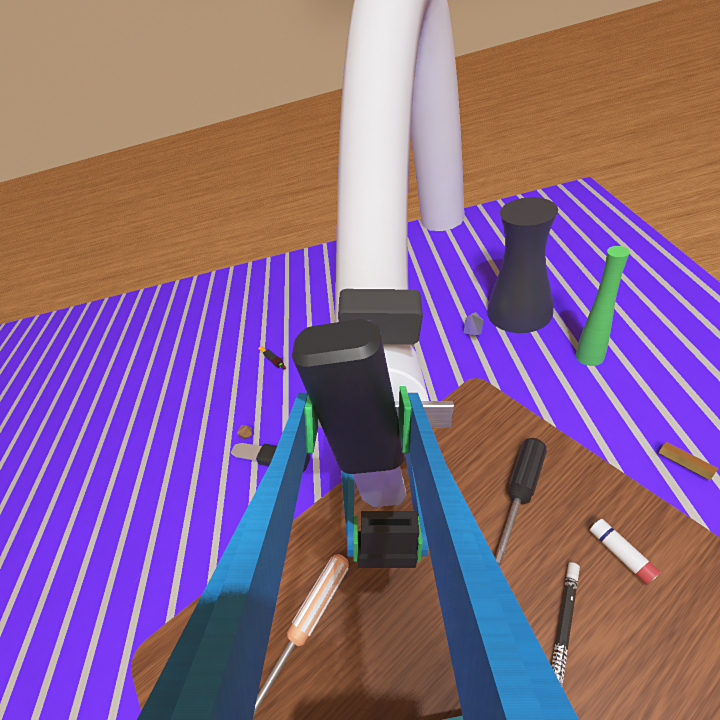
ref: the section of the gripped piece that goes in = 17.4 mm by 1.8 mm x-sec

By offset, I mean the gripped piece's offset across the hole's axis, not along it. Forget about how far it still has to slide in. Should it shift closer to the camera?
No
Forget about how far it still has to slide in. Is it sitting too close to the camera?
Yes
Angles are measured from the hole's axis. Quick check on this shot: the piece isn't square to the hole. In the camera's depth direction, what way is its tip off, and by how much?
Away from the camera, 3°
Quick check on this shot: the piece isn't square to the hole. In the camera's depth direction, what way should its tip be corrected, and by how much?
Toward the camera, 3°
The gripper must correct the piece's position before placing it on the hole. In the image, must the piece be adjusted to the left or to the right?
To the right
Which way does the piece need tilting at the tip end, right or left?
Left
